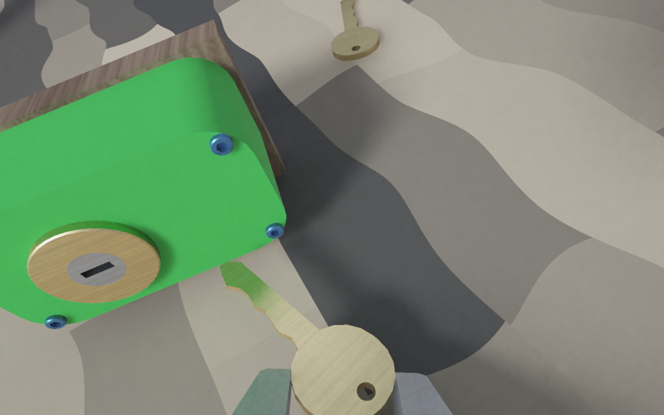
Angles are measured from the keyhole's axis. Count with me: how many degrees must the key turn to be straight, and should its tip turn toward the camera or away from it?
10.9 degrees, toward the camera.

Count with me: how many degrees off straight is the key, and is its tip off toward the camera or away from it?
10.9 degrees, away from the camera.

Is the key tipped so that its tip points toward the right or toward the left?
Its tip points toward the left.

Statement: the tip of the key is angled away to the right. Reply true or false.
false

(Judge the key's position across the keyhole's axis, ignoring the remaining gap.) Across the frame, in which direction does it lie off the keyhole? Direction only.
right

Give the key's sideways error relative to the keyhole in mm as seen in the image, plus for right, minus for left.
+31.0 mm

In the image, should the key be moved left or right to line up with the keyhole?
Left

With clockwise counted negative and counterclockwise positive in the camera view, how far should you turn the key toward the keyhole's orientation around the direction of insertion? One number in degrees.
+16.8°
